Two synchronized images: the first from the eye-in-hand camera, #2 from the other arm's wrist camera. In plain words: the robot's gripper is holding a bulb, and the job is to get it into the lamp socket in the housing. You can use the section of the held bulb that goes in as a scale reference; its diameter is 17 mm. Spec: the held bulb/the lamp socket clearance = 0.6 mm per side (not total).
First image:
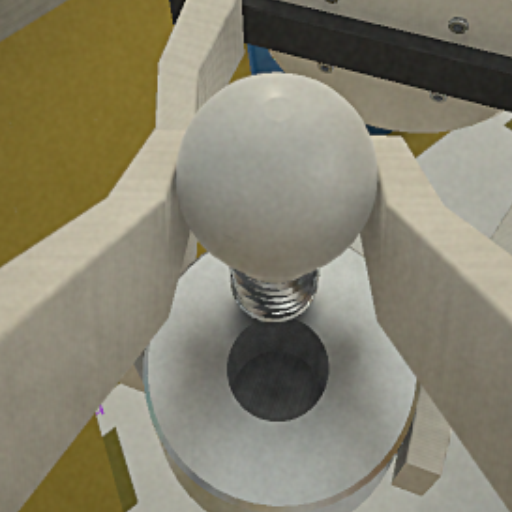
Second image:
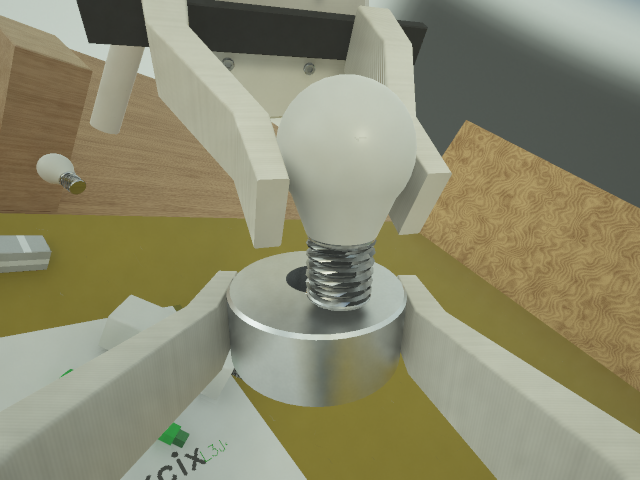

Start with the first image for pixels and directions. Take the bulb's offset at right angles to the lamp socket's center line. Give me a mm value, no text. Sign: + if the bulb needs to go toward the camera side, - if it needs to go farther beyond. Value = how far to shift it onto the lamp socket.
14.7
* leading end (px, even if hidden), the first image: (274, 282)
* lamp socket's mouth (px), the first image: (278, 366)
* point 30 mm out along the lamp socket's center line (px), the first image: (281, 290)
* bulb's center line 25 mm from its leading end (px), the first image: (276, 211)
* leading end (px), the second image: (338, 294)
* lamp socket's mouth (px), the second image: (317, 278)
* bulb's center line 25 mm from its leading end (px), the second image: (343, 199)
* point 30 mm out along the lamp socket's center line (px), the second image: (319, 176)
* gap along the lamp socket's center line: 2.4 mm
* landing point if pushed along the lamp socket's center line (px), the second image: (338, 302)
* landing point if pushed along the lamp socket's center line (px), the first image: (274, 287)
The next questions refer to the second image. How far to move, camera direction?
13.5 mm away from the camera.
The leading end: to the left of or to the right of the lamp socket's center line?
right
